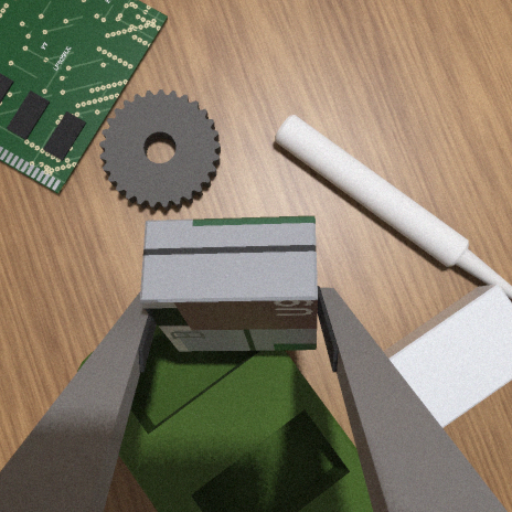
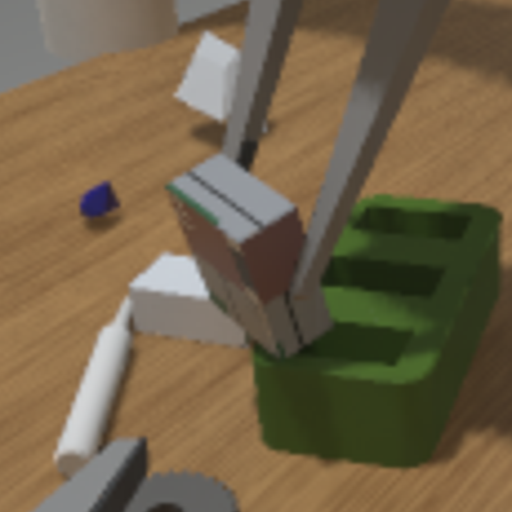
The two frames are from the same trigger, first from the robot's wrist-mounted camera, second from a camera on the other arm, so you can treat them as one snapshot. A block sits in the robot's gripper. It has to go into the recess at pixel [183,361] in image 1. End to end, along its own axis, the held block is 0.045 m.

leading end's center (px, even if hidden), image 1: [247, 317]
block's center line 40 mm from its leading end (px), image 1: [230, 265]
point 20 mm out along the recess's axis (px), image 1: [176, 365]
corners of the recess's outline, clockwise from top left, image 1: [104, 372], [217, 290], [261, 350], [148, 434]
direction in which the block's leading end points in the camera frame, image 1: [0.10, 0.37, 0.92]
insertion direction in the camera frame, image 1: [0.00, 0.11, 0.99]
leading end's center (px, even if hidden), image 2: [271, 315]
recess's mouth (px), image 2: [341, 340]
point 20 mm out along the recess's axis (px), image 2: [337, 279]
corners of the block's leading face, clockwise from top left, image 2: [214, 303], [261, 273], [331, 327], [282, 360]
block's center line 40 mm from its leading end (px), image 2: [233, 209]
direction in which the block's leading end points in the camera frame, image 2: [0.13, 0.67, 0.73]
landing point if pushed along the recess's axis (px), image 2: [273, 330]
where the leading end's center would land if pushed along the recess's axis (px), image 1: [247, 317]
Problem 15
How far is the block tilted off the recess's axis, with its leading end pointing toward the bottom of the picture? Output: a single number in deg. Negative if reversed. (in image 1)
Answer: +15
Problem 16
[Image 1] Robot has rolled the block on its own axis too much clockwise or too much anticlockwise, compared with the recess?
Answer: clockwise
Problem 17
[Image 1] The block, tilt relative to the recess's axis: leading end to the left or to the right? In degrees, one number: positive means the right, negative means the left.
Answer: +6
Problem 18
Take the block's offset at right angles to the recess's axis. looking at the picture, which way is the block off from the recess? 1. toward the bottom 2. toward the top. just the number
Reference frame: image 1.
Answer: 2
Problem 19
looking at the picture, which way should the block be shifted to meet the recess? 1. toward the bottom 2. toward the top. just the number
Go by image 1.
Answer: 1
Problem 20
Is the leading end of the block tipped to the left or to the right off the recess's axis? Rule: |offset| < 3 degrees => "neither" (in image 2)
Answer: right
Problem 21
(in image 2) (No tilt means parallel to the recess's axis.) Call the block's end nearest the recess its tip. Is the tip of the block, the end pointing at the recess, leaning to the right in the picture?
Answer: Yes
